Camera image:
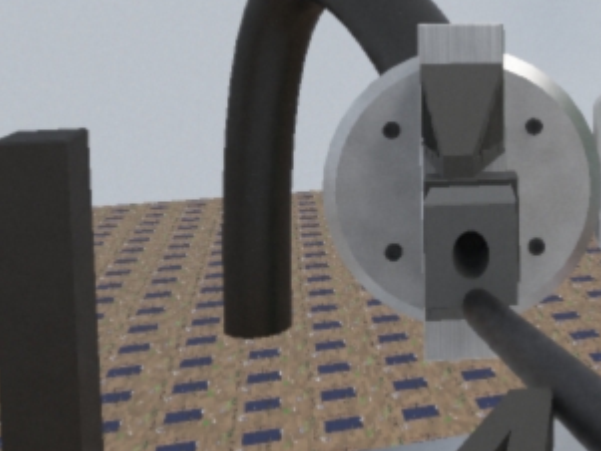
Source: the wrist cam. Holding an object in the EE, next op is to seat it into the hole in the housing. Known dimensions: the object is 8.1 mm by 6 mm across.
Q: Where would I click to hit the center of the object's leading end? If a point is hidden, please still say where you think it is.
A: (481, 311)
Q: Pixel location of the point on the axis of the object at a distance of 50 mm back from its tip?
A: (561, 383)
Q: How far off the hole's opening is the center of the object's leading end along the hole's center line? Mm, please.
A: Hard to tell from nearly end-on: about 0 to 12 mm. A look from the side would help.
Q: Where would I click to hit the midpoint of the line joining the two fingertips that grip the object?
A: (598, 413)
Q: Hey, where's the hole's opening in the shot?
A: (470, 255)
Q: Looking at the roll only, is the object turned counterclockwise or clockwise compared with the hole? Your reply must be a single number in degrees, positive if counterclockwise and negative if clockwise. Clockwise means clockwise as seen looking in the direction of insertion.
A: +26
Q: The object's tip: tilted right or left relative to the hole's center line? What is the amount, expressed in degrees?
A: left, 10 deg
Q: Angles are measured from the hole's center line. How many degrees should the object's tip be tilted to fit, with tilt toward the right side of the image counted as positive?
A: 10°
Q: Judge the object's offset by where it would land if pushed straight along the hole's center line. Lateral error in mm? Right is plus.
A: 2 mm
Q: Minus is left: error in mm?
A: 2 mm
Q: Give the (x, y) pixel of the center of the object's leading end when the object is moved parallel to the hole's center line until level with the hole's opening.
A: (481, 310)
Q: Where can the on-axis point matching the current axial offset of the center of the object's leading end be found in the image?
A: (470, 255)
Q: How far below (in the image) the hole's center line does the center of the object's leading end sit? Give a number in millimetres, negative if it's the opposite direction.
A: +9
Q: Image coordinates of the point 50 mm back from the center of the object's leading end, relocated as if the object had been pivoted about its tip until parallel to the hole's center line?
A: (484, 421)
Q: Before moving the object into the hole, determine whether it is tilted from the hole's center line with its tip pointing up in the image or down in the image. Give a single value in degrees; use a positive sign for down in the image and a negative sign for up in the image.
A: +4
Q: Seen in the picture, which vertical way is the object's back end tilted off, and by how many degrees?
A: Up, 4°
